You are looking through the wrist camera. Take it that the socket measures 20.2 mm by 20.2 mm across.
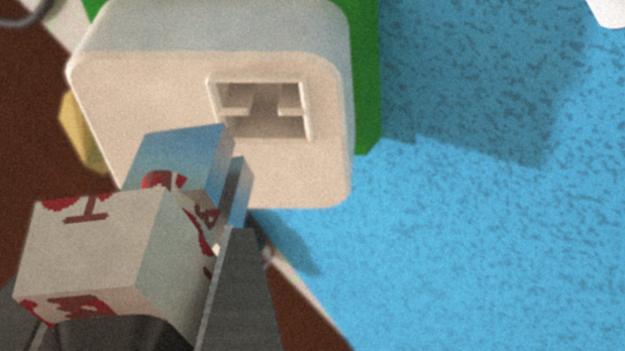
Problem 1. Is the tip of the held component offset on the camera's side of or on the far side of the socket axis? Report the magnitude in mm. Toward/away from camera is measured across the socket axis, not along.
Camera's side, 6.5 mm

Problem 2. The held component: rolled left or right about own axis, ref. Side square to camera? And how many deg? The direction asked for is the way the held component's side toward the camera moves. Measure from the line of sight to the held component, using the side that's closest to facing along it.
Left, 35 deg

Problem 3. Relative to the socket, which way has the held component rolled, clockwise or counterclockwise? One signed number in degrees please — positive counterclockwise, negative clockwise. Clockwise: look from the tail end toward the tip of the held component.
12

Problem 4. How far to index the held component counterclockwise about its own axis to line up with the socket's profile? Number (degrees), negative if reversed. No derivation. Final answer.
-12

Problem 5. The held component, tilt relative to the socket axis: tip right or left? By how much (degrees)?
Right, 1 deg

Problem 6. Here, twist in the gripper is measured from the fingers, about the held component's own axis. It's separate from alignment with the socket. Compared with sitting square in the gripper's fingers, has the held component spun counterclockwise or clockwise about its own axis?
Counterclockwise
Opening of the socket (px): (262, 114)
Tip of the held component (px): (202, 153)
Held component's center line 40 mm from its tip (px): (142, 337)
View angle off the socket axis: 47 deg
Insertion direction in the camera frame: [0.01, -0.66, 0.75]
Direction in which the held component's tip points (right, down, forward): [0.02, -0.66, 0.75]
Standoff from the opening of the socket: 21.2 mm
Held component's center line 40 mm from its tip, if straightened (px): (144, 336)
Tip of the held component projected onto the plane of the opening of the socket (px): (223, 86)
